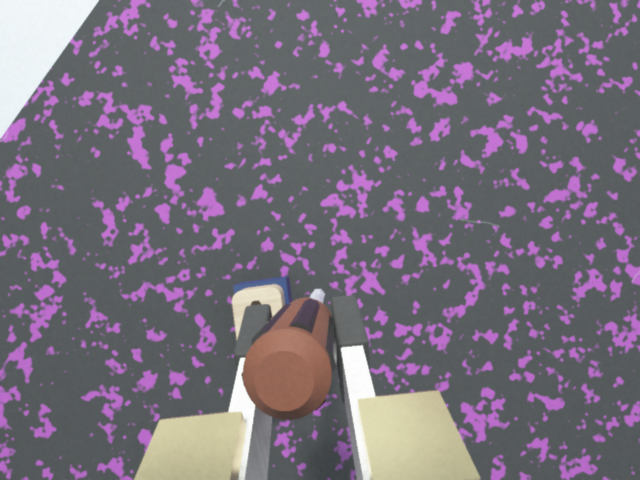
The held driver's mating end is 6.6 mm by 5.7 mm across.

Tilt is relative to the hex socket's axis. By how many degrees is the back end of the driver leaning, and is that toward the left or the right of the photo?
4°, toward the left.
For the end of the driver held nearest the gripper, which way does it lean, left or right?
left
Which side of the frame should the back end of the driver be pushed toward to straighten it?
Right
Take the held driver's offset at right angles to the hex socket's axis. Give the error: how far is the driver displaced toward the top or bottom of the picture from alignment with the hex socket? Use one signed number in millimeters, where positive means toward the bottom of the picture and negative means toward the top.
-7 mm
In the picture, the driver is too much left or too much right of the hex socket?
Too much right
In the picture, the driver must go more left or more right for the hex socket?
More left
